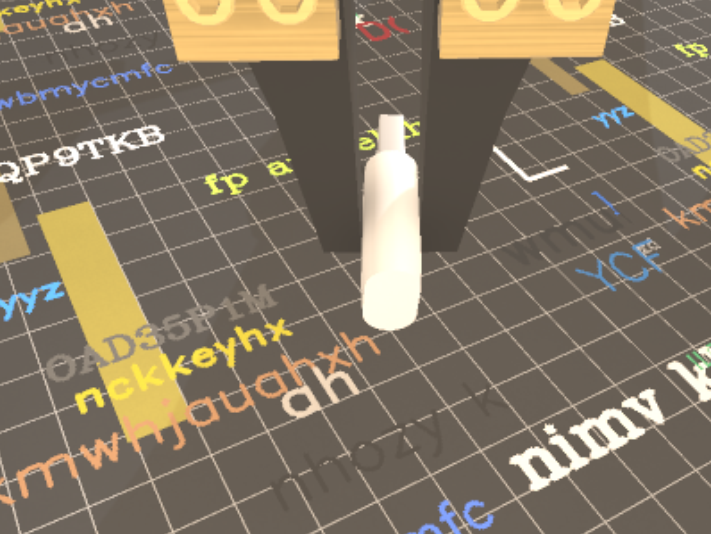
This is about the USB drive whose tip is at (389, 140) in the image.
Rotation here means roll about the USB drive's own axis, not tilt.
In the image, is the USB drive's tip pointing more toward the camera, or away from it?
away

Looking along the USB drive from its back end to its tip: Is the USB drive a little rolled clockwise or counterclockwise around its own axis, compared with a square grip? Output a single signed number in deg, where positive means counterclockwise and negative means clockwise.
-5
